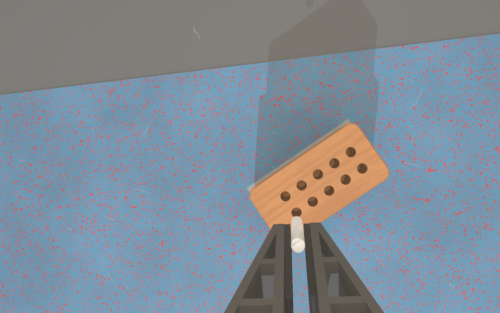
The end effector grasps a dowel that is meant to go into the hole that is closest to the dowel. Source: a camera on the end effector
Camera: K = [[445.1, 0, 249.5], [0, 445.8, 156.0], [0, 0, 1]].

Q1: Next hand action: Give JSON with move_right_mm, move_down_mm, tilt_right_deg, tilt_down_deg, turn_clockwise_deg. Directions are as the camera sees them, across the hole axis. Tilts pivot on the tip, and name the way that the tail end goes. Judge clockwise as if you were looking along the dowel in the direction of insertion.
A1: {"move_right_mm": 0.1, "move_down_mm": -0.1, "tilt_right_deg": 0, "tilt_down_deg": 0, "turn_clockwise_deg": 0}

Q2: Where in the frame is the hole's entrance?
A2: [296, 212]

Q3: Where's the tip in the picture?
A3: [296, 221]

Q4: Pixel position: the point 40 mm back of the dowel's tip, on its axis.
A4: [297, 241]

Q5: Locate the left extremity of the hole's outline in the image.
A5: [291, 212]

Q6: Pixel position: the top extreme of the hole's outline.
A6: [296, 207]

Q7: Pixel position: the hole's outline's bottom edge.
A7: [296, 217]

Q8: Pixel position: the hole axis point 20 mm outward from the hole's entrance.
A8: [296, 219]

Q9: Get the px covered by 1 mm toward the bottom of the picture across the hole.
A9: 2.3

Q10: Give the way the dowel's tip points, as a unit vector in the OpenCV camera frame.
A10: [0.10, 0.00, 1.00]

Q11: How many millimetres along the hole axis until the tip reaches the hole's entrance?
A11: Unclear when looking along the axis: about 8 to 28 mm. A side view would settle it.

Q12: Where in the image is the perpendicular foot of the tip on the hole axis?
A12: [296, 221]

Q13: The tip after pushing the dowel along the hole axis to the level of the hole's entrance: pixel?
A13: [296, 212]

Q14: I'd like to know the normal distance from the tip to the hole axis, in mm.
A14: 0.1 mm
